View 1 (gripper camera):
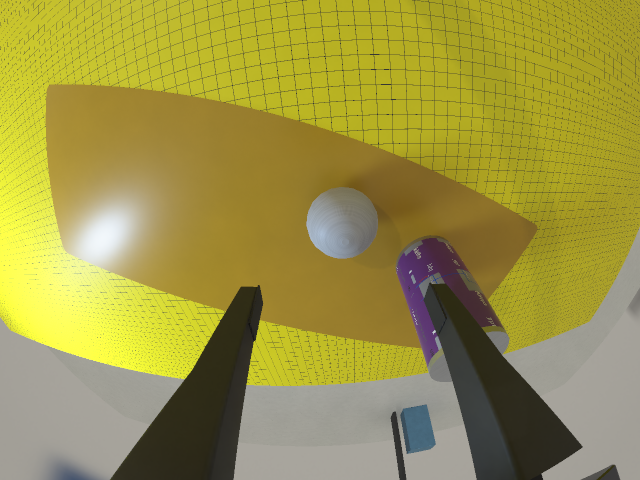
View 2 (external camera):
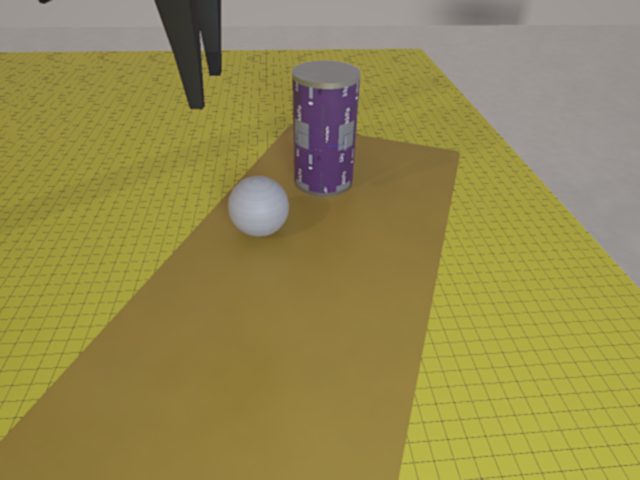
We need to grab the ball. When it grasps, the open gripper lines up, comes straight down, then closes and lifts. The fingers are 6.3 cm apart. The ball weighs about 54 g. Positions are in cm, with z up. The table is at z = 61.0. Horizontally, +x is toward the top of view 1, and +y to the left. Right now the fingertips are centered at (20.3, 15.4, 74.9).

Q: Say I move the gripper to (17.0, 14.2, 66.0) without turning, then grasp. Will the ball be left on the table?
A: Yes

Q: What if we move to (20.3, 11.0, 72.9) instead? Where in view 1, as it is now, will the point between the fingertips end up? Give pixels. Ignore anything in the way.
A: (436, 259)
